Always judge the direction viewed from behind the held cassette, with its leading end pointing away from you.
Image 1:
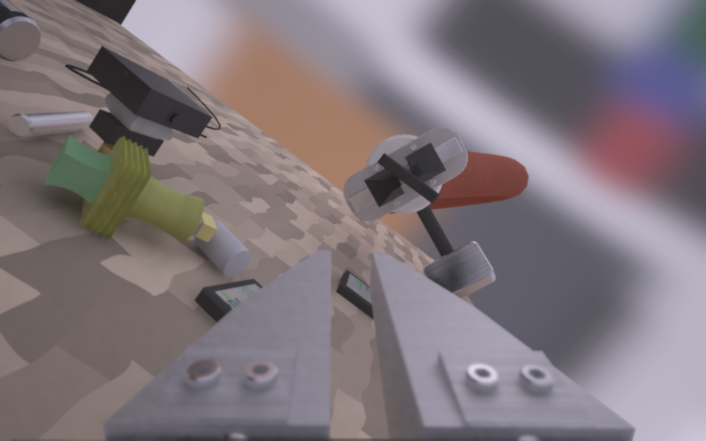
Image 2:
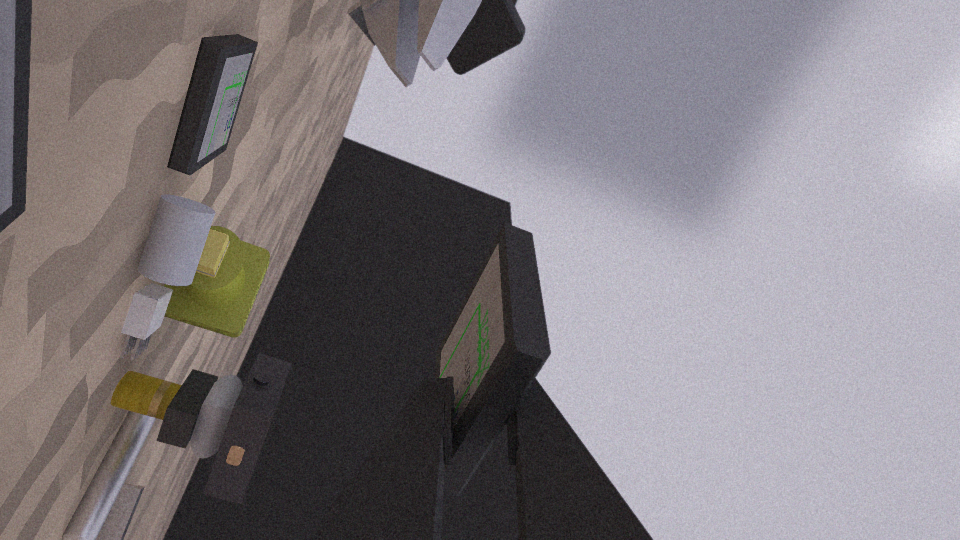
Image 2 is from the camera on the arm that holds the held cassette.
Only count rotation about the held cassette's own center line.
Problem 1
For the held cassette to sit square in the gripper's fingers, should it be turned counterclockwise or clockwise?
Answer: counterclockwise
